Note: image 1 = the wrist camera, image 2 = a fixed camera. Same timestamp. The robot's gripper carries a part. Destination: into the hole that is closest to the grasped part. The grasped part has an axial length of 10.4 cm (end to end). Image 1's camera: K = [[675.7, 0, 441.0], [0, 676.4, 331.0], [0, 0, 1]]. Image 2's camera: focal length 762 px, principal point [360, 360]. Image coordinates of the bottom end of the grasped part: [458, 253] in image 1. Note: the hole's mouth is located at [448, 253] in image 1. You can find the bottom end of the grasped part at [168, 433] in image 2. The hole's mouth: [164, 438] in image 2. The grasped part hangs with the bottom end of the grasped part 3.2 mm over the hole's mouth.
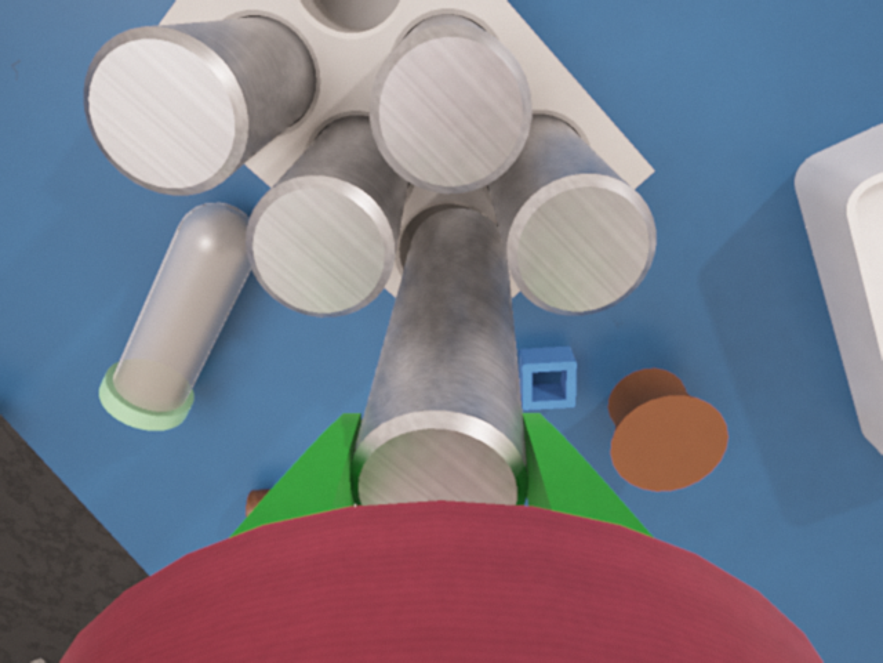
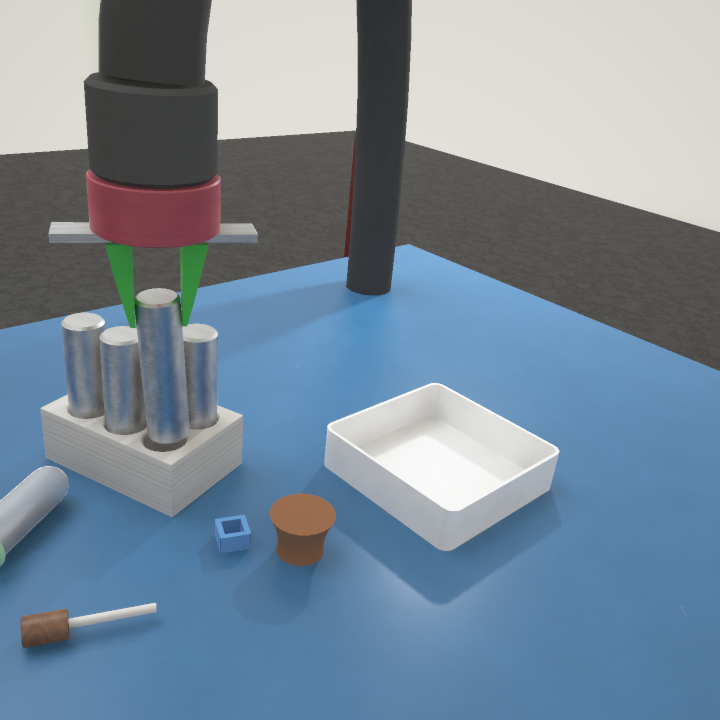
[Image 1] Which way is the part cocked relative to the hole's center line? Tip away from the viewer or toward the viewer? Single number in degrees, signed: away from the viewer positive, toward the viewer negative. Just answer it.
-1
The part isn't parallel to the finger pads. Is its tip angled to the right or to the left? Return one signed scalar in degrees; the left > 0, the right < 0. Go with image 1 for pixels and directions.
-3
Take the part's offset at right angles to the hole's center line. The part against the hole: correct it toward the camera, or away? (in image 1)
away
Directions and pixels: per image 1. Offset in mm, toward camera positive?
1 mm
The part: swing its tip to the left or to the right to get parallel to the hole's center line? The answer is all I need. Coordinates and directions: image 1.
left
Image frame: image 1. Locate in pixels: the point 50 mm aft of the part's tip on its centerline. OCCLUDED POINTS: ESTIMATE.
[451, 332]
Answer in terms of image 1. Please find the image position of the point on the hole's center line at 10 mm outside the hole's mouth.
[448, 265]
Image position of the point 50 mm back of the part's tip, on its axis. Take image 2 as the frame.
[163, 371]
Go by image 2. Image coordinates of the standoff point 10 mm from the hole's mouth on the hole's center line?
[164, 426]
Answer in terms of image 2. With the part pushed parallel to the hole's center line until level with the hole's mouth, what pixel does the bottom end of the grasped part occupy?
[169, 437]
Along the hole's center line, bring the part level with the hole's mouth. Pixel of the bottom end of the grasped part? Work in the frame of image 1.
[458, 249]
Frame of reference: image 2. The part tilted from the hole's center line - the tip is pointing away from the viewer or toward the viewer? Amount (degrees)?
away, 1°
